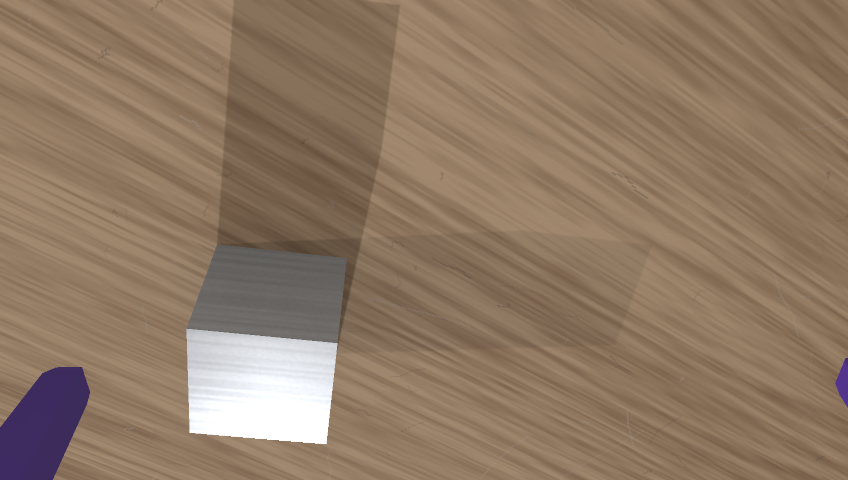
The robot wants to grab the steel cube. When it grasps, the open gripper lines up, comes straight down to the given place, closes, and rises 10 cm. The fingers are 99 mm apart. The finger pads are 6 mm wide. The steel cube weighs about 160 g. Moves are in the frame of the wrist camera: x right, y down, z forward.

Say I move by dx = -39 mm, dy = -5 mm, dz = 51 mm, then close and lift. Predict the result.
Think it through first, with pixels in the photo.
Open fingertips: [0, 306] and [504, 301]
Their height above the table: 15 mm
Way in: clear.
The fingers overlap it by 12 mm from their tips.
Width at the pads: 27 mm
Once gripped, the pads press on it head-on.
Weight: about 160 g
Center of mass: [270, 342], 12 mm horizontally from the middle of where it's gripped
The pads can hold that.
Answer: It's held firmly, and lifts cleanly.
